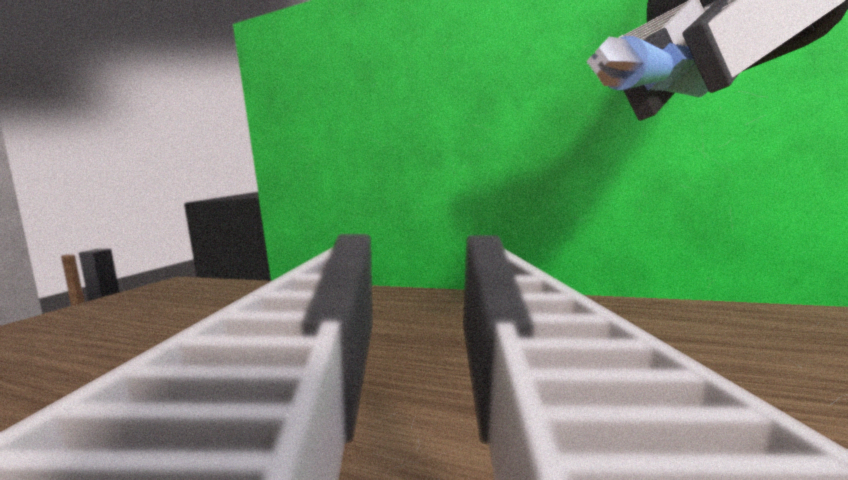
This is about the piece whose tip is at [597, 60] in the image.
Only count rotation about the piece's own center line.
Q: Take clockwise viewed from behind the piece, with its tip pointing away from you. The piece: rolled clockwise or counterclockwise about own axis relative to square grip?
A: clockwise
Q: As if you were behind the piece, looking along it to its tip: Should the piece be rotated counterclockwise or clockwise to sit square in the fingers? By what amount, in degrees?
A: counterclockwise, 21 deg
